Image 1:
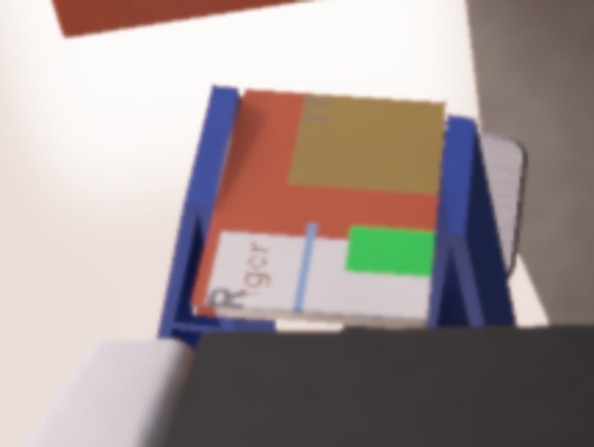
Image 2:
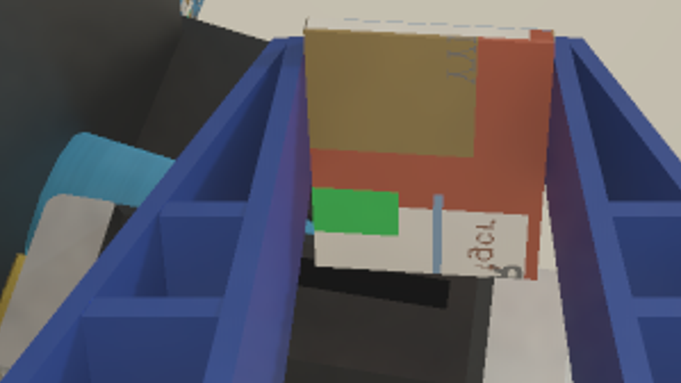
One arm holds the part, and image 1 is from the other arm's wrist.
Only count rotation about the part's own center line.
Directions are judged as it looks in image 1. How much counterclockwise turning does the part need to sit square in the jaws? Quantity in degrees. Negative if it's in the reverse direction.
-4
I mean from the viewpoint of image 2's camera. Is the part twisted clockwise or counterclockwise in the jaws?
clockwise
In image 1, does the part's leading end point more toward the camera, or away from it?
toward
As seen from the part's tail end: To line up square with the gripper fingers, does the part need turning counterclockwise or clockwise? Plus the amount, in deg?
counterclockwise, 4 deg
